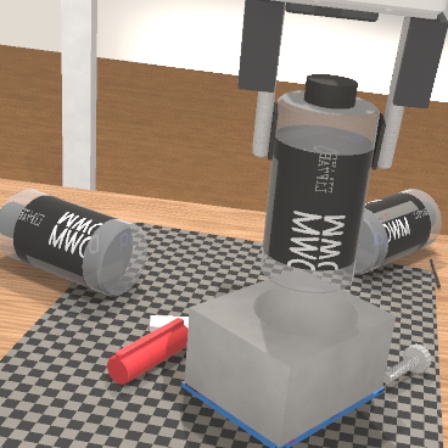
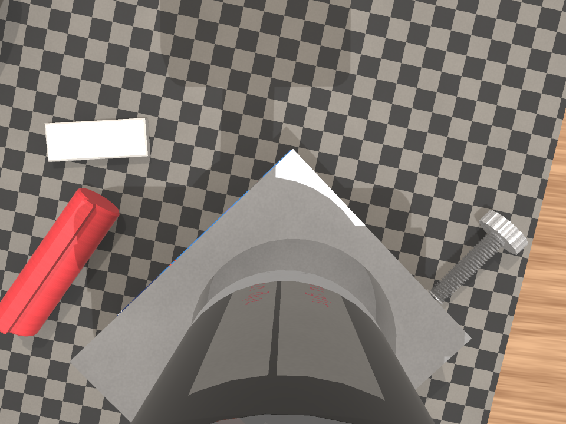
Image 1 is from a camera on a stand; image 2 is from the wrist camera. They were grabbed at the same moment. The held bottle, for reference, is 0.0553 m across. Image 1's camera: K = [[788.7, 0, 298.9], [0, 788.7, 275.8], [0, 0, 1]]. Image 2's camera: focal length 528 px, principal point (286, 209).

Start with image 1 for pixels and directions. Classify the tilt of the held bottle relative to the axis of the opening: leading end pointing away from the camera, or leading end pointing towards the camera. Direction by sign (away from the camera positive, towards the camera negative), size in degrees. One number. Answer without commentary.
0
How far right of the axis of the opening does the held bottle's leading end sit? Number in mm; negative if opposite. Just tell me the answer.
-2.7
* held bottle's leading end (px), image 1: (306, 273)
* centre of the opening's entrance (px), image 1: (306, 310)
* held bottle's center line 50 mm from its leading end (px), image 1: (317, 194)
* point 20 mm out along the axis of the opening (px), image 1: (310, 280)
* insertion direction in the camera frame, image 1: [-0.12, 0.90, 0.43]
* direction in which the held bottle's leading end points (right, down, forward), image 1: [-0.11, 0.90, 0.43]
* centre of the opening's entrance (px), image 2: (293, 341)
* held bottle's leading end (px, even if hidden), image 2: (284, 371)
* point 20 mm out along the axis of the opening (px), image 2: (294, 364)
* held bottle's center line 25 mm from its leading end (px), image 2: (283, 415)
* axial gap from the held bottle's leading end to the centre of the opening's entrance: 24.6 mm
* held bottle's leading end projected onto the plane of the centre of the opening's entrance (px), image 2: (284, 341)
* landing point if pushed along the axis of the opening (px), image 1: (301, 310)
